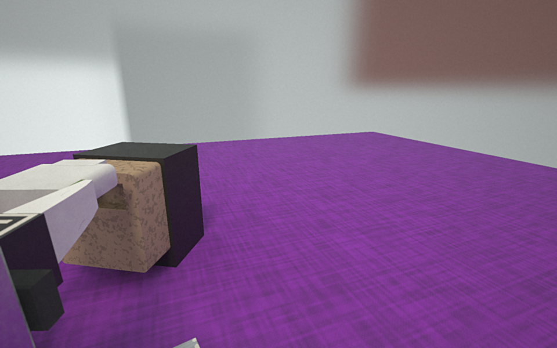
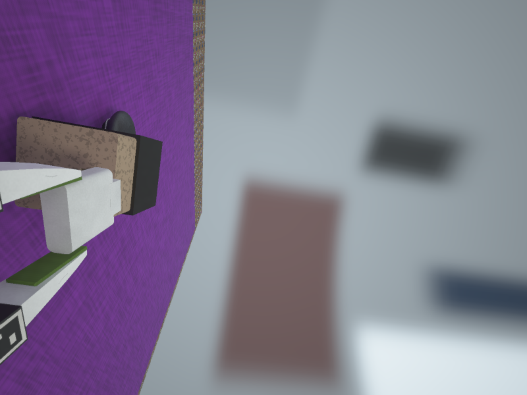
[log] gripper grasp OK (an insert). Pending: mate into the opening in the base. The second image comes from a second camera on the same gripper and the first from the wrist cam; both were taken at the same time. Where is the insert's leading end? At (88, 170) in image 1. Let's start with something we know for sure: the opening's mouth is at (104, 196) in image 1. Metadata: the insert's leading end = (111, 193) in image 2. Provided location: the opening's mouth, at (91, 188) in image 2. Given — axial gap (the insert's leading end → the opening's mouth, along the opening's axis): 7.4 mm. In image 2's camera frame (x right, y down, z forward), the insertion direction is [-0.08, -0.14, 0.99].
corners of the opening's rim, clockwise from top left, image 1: (82, 181), (122, 184), (126, 210), (88, 207)
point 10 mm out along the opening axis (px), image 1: (90, 202)
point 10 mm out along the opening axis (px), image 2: (81, 189)
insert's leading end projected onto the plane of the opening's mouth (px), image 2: (117, 192)
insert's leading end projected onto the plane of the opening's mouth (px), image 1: (99, 167)
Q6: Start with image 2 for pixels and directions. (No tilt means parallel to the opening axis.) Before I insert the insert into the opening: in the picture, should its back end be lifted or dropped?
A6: Lifted
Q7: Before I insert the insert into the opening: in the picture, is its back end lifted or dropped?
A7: Dropped
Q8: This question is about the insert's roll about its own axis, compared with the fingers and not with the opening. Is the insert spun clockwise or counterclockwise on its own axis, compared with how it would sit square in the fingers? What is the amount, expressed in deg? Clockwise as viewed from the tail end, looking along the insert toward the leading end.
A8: 0°
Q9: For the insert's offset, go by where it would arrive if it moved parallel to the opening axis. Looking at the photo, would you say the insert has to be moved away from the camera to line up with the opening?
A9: Yes
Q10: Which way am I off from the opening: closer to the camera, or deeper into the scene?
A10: Closer to the camera.
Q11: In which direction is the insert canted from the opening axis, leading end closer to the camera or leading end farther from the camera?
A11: closer
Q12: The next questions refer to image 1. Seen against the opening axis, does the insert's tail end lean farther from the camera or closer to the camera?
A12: closer
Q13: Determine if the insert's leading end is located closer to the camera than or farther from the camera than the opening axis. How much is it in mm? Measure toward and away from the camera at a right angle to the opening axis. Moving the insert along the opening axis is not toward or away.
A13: 6.4 mm closer
